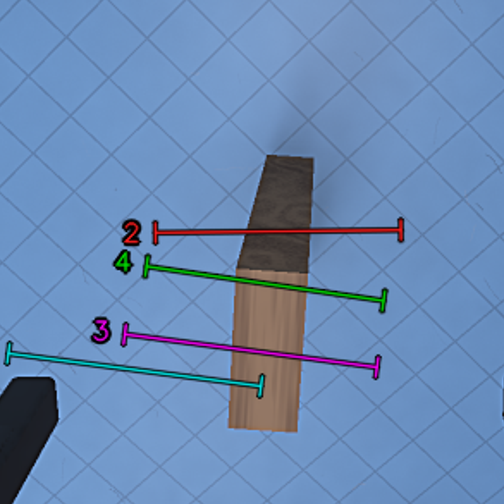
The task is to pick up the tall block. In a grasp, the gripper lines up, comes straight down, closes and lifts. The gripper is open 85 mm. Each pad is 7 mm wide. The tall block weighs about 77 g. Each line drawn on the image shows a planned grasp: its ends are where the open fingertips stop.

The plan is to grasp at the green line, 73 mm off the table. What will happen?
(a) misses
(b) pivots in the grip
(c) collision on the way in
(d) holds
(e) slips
d
